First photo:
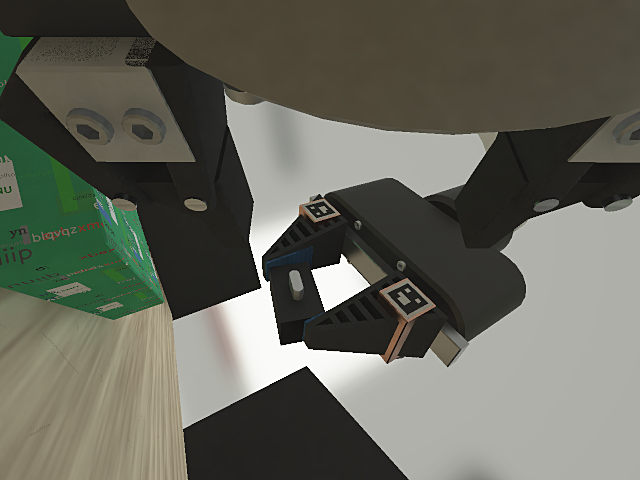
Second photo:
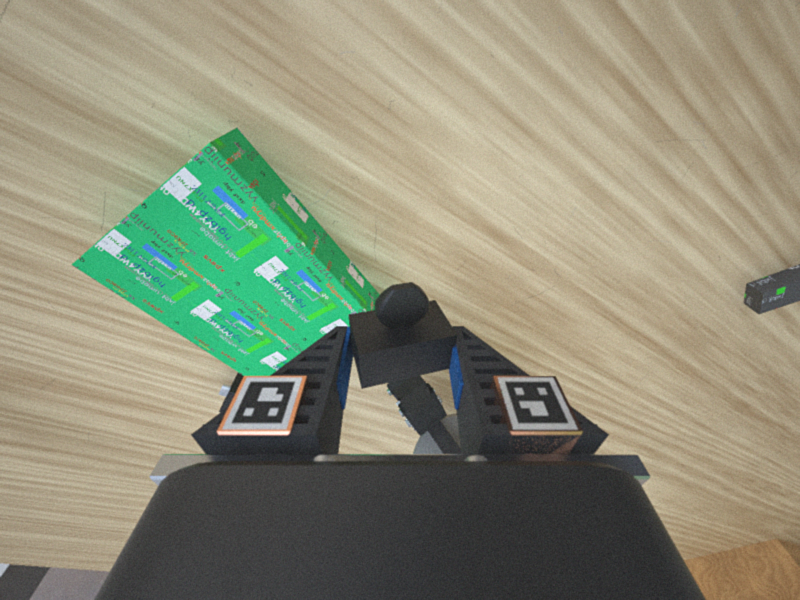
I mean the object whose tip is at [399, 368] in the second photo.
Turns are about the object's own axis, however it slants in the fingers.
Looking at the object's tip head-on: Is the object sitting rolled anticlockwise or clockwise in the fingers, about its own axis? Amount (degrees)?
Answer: 17° clockwise
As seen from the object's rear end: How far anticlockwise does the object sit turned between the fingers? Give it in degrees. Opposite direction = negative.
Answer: 17
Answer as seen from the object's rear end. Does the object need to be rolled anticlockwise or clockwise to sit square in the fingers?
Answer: clockwise
